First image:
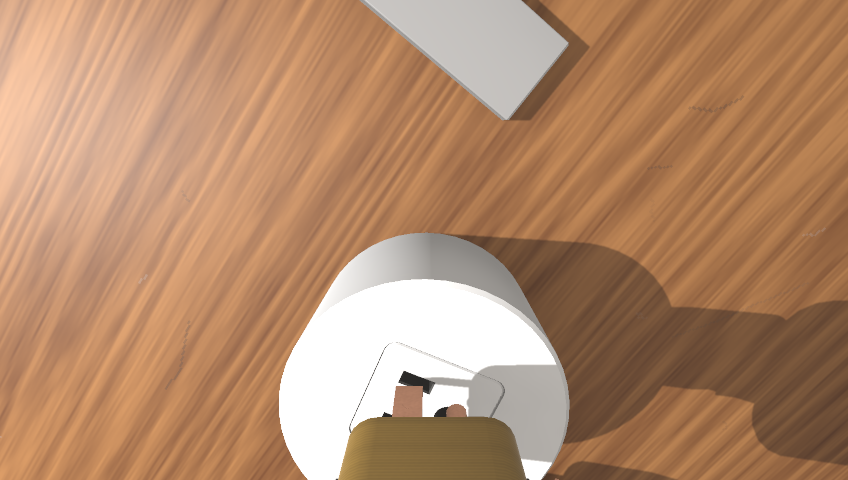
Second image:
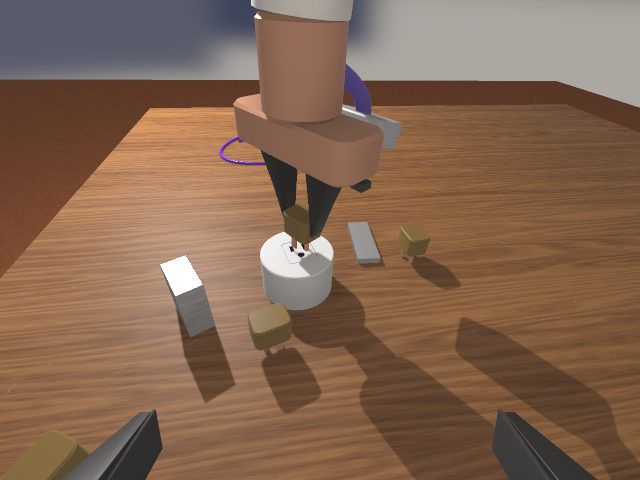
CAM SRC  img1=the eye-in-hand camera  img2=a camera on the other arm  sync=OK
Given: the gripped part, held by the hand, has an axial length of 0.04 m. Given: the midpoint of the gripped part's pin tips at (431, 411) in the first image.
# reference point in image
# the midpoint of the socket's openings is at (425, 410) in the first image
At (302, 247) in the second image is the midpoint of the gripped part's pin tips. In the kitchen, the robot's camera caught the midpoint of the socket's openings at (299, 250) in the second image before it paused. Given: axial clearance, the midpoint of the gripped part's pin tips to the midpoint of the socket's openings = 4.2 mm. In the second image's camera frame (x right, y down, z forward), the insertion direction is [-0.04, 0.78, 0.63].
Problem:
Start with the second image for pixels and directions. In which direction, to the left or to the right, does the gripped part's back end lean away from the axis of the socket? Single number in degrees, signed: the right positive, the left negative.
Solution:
0

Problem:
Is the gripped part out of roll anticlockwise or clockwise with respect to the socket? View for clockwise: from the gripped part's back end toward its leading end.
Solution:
anticlockwise

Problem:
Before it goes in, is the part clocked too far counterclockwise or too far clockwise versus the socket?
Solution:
counterclockwise

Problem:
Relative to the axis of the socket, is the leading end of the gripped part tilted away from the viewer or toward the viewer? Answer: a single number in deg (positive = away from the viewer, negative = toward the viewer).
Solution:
0

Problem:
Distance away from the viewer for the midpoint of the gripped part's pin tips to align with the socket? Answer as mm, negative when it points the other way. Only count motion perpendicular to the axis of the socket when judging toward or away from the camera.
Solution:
-0.8

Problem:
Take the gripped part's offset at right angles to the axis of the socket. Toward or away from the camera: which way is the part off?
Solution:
Away from the camera
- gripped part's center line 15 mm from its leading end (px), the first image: (431, 457)
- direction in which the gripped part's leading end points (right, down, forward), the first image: [0.01, -0.26, 0.97]
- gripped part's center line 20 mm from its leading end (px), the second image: (302, 231)
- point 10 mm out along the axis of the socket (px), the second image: (299, 243)
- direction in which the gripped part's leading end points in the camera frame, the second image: [-0.04, 0.78, 0.63]
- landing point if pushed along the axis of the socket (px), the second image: (302, 250)
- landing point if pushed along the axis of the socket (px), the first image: (431, 400)
